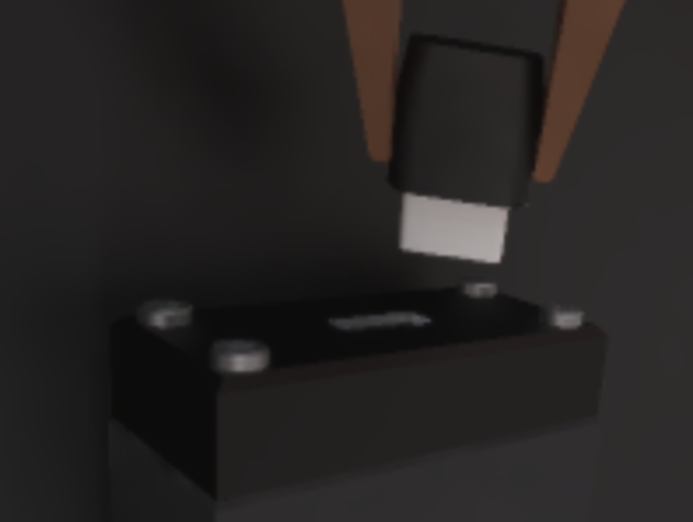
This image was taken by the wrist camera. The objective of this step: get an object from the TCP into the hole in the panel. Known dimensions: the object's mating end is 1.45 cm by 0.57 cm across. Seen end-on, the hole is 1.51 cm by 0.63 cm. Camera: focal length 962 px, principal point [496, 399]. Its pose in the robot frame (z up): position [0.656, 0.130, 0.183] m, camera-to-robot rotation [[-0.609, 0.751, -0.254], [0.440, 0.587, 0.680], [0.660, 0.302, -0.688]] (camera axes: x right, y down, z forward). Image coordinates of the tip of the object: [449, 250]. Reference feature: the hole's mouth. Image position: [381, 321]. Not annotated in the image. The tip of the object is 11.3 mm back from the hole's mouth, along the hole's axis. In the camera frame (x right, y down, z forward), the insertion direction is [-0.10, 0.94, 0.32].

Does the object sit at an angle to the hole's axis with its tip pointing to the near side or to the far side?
far side
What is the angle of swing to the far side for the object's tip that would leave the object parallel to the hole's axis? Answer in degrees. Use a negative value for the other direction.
-7
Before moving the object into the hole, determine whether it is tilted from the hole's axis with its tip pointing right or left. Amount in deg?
left, 3 deg
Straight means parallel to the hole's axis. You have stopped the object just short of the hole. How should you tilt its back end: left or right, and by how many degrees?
Left, 3°
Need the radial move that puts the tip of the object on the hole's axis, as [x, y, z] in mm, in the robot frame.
[4.9, -4.6, -6.1]
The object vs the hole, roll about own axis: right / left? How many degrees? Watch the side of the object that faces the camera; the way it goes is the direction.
left, 40 deg
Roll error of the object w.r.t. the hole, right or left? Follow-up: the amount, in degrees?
left, 40 deg
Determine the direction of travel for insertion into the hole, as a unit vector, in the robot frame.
[0.69, 0.73, 0.00]
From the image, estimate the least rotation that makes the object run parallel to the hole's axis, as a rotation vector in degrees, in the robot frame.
[5, -5, -2]
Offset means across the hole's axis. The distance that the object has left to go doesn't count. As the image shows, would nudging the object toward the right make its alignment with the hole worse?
Yes
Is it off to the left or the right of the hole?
right
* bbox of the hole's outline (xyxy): [329, 312, 430, 330]
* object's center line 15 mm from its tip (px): [463, 144]
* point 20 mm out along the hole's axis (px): [389, 181]
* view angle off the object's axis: 73 deg
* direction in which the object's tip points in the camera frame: [-0.15, 0.89, 0.43]
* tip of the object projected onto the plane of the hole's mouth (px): [443, 327]
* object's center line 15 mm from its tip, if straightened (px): [458, 142]
